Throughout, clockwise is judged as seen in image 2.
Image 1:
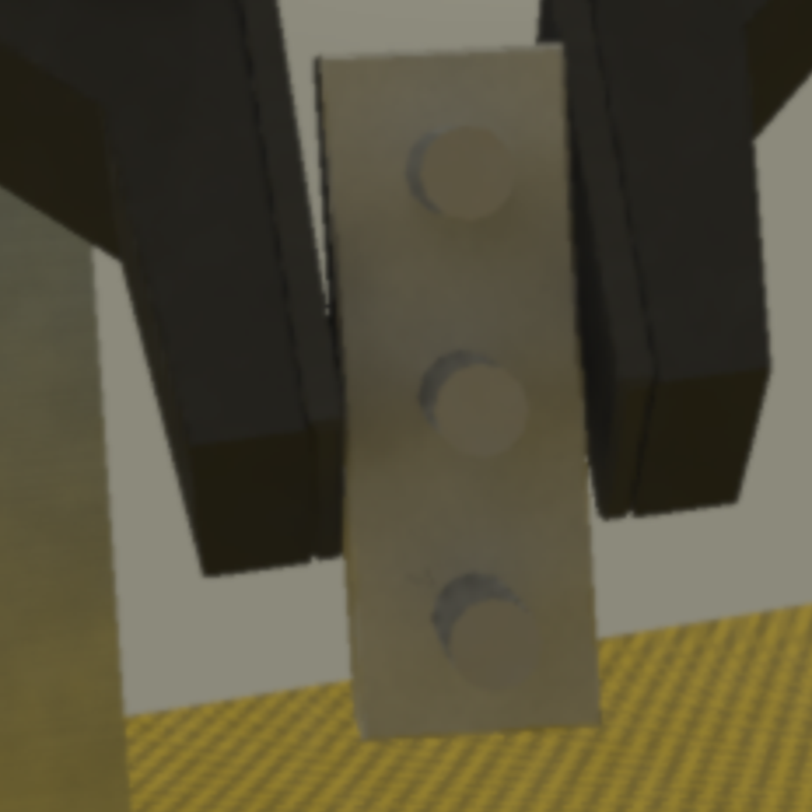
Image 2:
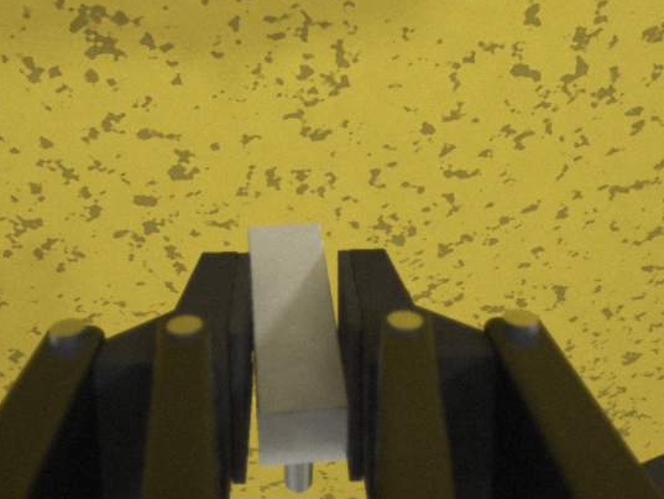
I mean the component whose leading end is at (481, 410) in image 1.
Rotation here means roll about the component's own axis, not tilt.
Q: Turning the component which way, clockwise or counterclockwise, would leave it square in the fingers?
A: clockwise
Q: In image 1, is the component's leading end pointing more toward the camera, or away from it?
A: toward
